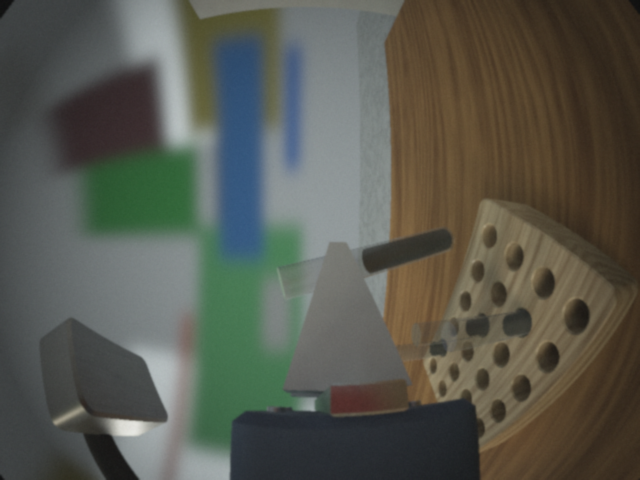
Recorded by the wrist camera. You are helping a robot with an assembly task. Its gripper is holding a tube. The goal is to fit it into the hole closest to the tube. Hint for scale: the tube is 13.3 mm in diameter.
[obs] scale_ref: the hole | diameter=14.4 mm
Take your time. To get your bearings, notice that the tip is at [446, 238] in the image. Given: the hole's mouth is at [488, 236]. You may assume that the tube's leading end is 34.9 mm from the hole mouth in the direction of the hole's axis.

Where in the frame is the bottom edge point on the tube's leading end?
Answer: [447, 249]

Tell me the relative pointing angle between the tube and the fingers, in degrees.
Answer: 71°

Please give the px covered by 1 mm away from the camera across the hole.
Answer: 1.0

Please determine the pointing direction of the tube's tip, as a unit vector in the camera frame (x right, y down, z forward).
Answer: [0.94, -0.22, 0.26]

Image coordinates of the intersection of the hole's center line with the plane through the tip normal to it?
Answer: [442, 234]

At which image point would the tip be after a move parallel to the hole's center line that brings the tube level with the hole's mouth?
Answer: [493, 240]

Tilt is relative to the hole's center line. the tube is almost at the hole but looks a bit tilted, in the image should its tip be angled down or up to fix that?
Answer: its tip should be angled down.

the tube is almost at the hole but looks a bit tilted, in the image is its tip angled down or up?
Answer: its tip is angled up.

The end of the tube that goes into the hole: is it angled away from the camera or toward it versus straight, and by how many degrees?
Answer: Away from the camera, 13°

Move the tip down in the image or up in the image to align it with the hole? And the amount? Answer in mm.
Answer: Up, 2.1 mm

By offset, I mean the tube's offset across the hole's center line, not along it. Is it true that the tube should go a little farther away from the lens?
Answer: Yes

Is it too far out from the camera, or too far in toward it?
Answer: Too far in toward the camera, 4.5 mm.

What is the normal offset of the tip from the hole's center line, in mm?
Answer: 5.0 mm
